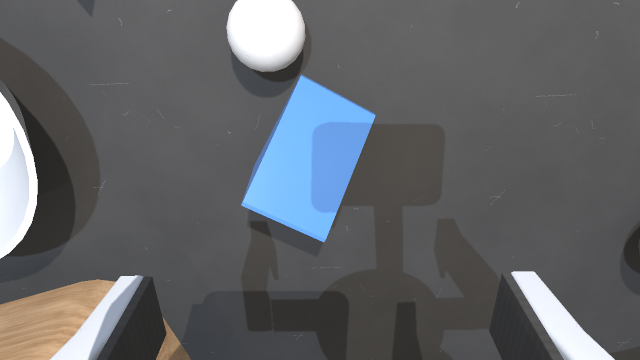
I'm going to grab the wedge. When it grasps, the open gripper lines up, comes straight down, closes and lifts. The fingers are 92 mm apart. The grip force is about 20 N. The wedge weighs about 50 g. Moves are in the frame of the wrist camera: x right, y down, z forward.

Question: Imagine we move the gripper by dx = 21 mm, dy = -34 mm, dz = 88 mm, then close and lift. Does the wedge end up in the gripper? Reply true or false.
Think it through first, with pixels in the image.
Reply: Open fingertips: (272, 180) and (462, 178)
Their height above the table: 23 mm
Way in: a finger hits the wedge at (267, 212).
Answer: false
